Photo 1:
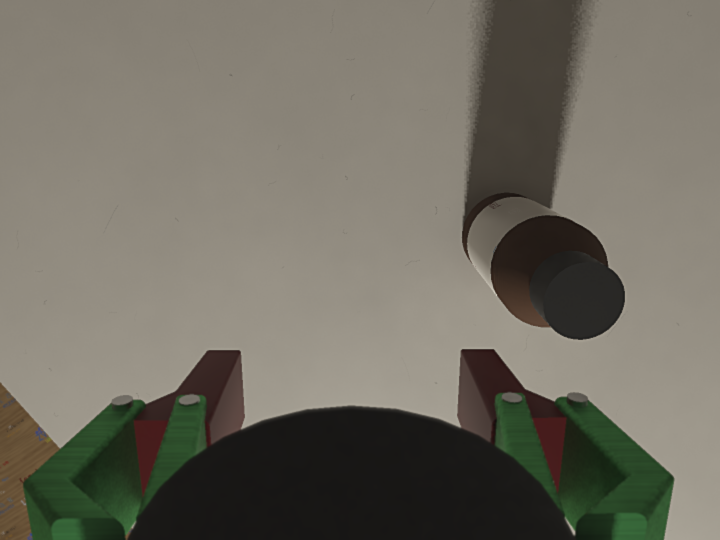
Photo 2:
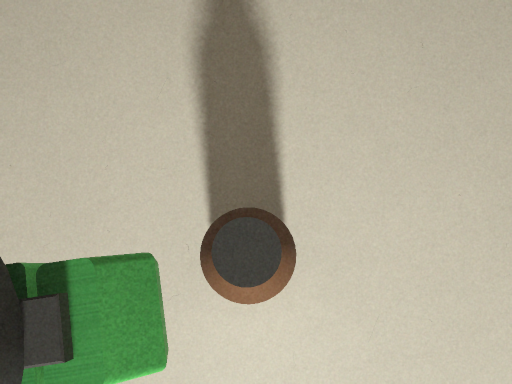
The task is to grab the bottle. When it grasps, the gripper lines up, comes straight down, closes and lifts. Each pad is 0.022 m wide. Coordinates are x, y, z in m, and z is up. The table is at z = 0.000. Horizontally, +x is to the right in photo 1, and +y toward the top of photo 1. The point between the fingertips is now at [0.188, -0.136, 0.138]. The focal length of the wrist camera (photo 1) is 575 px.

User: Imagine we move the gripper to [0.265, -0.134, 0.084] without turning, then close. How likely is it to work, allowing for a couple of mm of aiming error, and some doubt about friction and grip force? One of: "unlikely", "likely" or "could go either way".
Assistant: could go either way
